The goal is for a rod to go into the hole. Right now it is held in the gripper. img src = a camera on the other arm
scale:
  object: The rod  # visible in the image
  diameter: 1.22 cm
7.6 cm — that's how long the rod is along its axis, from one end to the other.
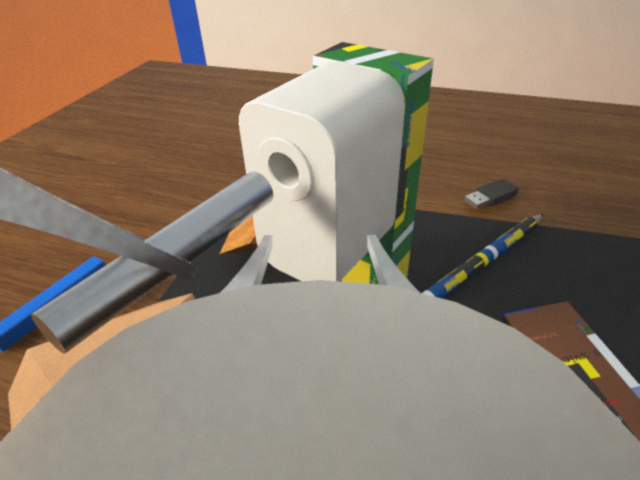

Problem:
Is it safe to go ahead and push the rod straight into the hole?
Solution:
Yes. It's lined up and straight, so push it straight in.
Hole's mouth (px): (283, 170)
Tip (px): (259, 187)
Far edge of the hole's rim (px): (273, 177)
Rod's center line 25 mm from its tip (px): (205, 225)
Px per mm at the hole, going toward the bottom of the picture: 2.9
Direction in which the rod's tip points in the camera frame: [0.58, -0.53, 0.62]
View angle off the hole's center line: 50°
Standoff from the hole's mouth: 12.7 mm
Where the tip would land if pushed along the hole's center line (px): (283, 171)
